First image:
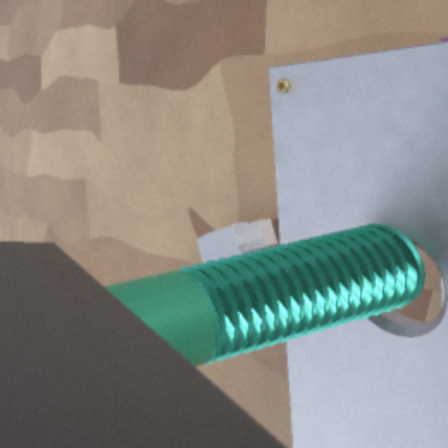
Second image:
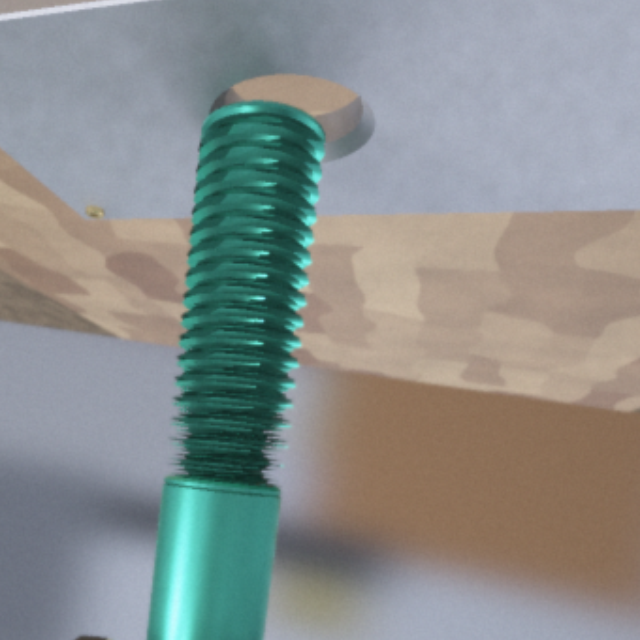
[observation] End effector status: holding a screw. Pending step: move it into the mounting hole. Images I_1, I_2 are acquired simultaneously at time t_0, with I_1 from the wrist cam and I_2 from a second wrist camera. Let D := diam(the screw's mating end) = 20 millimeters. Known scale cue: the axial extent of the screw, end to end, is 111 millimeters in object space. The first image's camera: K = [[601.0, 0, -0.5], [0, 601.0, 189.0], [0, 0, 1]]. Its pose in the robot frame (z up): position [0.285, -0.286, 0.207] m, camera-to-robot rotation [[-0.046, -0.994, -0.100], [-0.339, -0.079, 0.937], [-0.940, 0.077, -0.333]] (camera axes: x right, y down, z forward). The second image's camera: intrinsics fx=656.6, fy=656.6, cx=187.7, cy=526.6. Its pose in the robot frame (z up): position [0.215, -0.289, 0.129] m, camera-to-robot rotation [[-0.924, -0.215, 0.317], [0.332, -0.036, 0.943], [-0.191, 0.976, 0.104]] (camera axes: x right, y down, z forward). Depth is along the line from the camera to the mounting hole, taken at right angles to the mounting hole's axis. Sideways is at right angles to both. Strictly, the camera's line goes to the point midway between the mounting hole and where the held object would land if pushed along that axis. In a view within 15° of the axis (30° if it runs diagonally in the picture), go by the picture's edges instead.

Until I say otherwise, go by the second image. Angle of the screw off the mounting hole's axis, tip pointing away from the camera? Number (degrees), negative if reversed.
-1
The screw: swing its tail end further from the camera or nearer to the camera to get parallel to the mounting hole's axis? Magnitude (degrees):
nearer, 1°
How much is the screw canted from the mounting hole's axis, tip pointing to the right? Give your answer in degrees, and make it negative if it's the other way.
0
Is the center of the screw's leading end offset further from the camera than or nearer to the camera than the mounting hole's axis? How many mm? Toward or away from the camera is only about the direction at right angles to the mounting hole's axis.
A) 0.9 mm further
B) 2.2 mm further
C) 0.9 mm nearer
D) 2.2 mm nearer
B
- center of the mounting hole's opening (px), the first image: (392, 283)
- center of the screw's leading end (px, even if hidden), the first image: (386, 264)
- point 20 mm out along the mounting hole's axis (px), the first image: (326, 302)
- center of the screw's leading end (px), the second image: (263, 133)
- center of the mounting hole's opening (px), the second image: (290, 125)
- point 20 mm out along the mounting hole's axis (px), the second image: (273, 260)
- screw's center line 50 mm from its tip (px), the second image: (225, 456)
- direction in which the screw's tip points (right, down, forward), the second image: [0.11, -0.99, -0.10]
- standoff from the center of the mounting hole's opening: 0.3 mm
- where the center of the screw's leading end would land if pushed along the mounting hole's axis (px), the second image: (263, 130)
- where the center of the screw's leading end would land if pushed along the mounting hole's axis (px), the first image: (387, 264)
